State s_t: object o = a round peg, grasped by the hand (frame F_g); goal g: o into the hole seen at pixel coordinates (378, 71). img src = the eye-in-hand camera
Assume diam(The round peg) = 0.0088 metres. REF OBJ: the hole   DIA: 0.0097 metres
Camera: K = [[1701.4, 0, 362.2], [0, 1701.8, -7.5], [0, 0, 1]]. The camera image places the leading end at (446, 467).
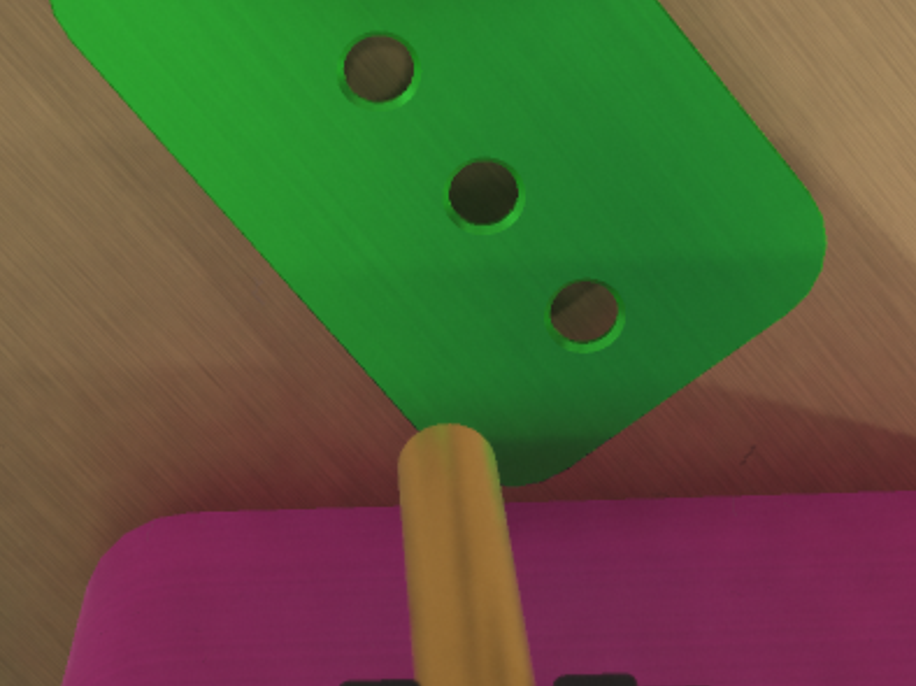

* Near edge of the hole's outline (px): (376, 37)
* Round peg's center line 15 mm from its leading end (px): (460, 571)
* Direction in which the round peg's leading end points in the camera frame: [-0.02, -0.29, 0.96]
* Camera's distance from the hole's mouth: 23.1 cm
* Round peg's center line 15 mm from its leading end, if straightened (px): (456, 565)
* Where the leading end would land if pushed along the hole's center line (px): (414, 140)

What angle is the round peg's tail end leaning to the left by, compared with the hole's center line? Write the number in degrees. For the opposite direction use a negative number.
-1

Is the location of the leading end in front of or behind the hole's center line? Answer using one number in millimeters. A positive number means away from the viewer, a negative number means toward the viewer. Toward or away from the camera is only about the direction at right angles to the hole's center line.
10.2

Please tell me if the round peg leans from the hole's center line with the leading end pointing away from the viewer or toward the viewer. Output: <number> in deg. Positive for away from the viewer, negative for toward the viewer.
-2

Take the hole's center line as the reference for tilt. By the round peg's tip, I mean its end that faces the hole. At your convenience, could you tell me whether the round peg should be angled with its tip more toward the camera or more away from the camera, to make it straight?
Away
